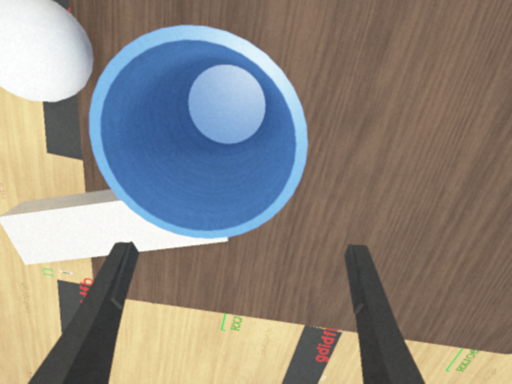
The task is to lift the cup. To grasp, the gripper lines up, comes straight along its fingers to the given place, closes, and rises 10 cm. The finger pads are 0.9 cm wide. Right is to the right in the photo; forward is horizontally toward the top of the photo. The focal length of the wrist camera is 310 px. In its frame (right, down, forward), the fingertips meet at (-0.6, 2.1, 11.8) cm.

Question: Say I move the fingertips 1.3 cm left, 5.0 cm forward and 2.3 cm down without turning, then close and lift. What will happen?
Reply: It's held firmly, and lifts cleanly.
